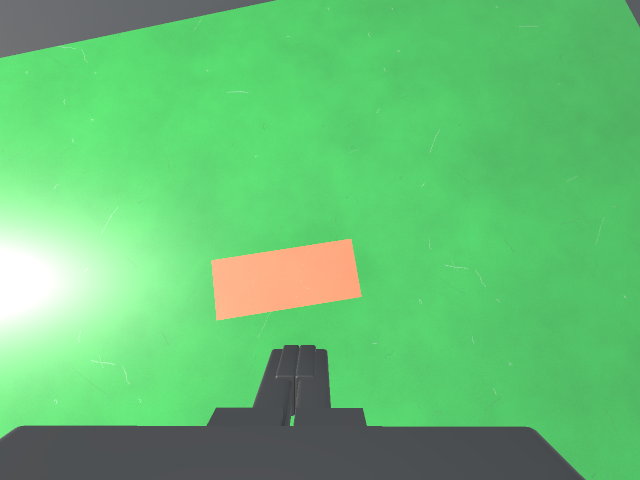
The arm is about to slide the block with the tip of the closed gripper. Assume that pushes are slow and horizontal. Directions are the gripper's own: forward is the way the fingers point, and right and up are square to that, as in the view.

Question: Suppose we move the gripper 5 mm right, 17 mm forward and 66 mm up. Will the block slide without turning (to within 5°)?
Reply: No
